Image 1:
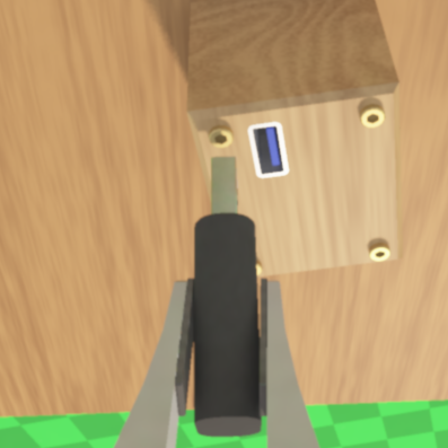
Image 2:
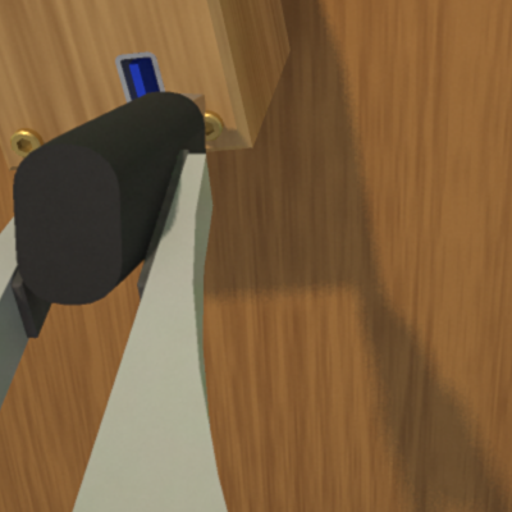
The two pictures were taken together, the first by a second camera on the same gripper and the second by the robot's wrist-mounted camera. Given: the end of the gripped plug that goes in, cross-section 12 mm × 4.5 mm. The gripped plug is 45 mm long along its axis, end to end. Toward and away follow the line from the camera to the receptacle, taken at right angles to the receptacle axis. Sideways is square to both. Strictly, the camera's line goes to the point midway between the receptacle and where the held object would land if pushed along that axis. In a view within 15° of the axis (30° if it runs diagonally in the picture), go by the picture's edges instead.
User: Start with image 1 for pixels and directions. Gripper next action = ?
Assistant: Swing the gripped plug's rear end 18 degrees toward the viewer, pivoting on its leading end. Twist it 7 degrees anticlockwise, as seen from its rear end. Shift the gripped plug 8.5 mm to the right and 2.4 mm away from the viewer. Then guide it straight in.
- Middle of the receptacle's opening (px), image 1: [268, 150]
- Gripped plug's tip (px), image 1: [224, 172]
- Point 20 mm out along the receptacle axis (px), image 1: [274, 226]
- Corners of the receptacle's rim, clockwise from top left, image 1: [251, 128], [276, 125], [284, 171], [260, 174]
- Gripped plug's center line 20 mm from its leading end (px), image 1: [226, 274]
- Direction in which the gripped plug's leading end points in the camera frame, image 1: [-0.04, -0.87, 0.49]
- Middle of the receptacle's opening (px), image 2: [145, 95]
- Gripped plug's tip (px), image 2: [190, 135]
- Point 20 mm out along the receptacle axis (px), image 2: [100, 162]
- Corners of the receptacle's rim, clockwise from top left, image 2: [119, 59], [151, 56], [170, 129], [140, 132]
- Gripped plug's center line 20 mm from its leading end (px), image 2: [148, 166]
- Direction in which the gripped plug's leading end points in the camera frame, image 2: [0.04, -0.15, 0.99]
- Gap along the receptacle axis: 7.9 mm
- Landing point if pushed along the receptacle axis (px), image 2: [203, 109]
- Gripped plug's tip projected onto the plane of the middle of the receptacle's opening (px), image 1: [224, 143]
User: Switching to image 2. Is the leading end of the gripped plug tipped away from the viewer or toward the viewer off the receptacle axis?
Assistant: Away
